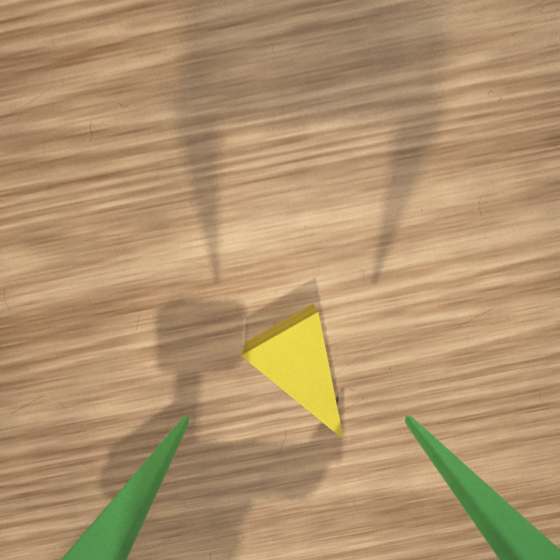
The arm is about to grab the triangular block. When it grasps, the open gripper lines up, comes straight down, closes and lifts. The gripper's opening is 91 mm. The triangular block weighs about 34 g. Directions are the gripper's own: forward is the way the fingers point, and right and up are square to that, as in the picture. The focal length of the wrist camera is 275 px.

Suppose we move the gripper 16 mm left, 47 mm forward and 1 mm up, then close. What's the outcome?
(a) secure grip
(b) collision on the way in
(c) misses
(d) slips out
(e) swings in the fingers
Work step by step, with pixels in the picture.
Open fingertips: [185, 365] and [340, 365]
Their height above the table: 14 mm
Way in: clear.
The fingers overlap it by 7 mm from their tips.
Width at the pads: 41 mm
Once gripped, the pads press on it about 20° from head-on.
Weight: about 34 g
Center of mass: [300, 362], 4 mm horizontally from the middle of where it's gripped
The pads can hold that.
Answer: a

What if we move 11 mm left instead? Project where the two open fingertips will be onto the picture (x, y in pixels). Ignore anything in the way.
[163, 419] and [380, 419]

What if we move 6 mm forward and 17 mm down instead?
[194, 445] and [396, 444]

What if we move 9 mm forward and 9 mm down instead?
[196, 423] and [394, 423]

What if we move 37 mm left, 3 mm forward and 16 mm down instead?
[108, 449] and [316, 448]

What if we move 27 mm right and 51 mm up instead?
[254, 299] and [483, 300]

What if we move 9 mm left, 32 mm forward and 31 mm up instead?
[187, 325] and [363, 325]

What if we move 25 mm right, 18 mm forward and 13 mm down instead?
[252, 419] and [435, 419]
